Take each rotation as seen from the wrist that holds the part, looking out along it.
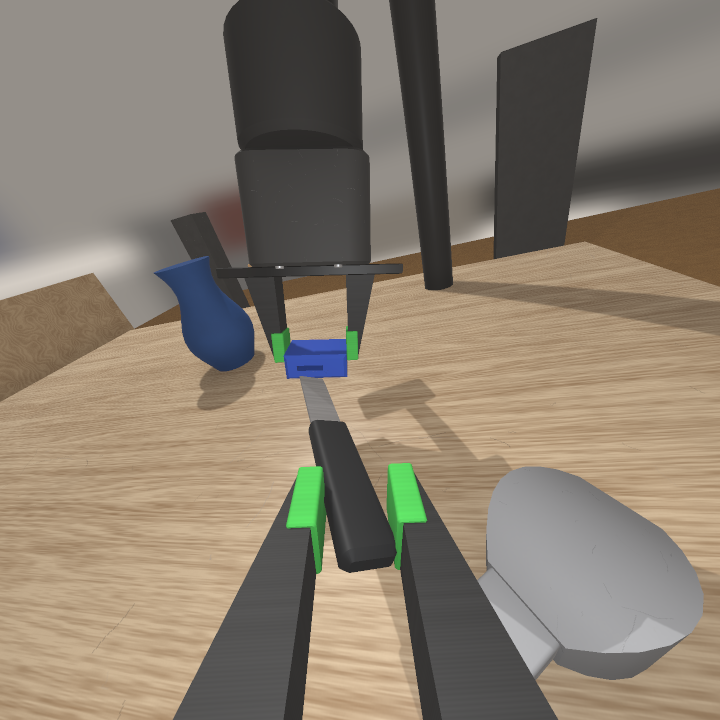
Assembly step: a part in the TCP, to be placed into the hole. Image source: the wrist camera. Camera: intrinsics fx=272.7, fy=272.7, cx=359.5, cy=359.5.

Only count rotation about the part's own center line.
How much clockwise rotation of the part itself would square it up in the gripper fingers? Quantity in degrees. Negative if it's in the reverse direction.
-18.3
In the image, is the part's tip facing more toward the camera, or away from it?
away
